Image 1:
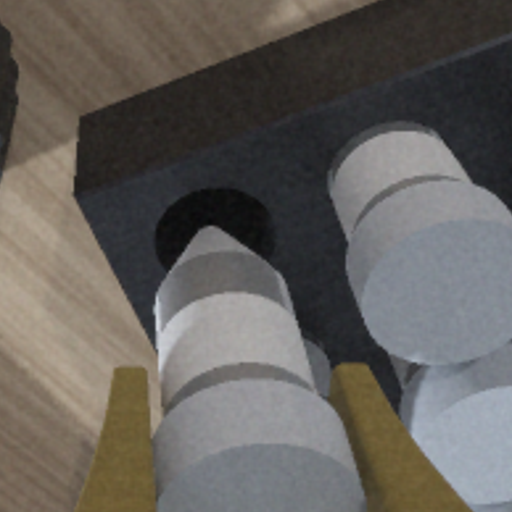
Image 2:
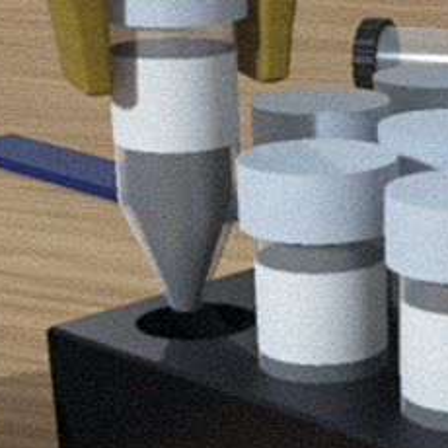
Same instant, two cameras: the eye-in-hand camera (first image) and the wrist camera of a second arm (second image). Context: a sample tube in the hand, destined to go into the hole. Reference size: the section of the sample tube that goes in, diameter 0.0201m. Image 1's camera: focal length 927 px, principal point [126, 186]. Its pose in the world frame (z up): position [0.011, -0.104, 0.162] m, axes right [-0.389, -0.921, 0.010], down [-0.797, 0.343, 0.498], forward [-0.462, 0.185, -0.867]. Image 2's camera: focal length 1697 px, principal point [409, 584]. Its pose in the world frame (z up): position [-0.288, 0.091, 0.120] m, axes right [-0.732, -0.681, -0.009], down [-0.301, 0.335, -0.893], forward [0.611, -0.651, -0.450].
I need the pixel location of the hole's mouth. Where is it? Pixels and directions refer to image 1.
[215, 240]
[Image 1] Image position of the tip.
[210, 238]
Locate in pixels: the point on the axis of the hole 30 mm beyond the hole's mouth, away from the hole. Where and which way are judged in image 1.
[235, 356]
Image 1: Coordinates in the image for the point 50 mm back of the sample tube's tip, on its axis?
[251, 470]
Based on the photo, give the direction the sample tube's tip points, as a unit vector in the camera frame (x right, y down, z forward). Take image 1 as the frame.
[-0.02, -0.51, 0.86]
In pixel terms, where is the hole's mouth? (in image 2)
[196, 320]
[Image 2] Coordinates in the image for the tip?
[186, 306]
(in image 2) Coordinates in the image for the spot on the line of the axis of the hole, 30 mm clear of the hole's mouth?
[184, 140]
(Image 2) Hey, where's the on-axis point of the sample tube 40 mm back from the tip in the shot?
[172, 61]
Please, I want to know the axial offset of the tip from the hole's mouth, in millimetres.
2 mm
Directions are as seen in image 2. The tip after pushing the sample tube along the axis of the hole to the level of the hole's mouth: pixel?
[187, 318]
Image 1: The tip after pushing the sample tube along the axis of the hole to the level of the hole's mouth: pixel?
[209, 232]
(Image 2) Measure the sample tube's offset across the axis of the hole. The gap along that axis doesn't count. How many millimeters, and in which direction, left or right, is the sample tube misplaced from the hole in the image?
2 mm, left
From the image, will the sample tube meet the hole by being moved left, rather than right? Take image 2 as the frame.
No
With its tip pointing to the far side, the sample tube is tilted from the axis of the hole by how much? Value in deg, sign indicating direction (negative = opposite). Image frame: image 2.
0
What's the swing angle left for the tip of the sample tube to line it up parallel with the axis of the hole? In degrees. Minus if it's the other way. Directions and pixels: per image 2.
-1
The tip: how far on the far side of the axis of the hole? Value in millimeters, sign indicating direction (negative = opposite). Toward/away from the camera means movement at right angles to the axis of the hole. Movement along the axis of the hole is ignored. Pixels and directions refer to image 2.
1
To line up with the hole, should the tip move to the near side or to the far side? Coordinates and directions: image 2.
Near side
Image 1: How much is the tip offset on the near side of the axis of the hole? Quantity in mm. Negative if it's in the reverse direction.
2
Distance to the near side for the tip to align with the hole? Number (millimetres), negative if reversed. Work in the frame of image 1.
-2
